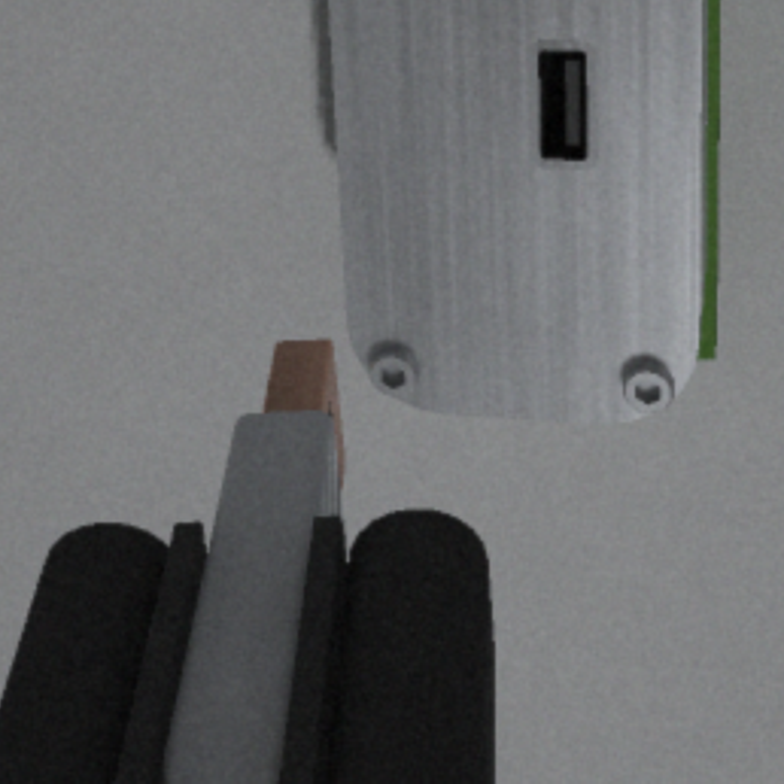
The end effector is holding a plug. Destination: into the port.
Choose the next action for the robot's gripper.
Tilt the plug's rear end 10° left, pivoting on its tip. Shift the plug 12 mm right and 7 mm closer to the camera. Then slide it straight in.
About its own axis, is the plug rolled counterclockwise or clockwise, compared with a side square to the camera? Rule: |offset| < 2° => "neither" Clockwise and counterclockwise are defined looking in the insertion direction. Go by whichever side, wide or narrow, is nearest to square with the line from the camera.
counterclockwise
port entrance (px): (563, 105)
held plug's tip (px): (311, 402)
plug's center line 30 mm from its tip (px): (265, 697)
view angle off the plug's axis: 37°
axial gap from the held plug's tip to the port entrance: 56 mm
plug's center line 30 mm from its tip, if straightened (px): (193, 662)
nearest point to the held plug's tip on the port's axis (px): (478, 389)
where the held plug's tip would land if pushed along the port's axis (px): (440, 118)
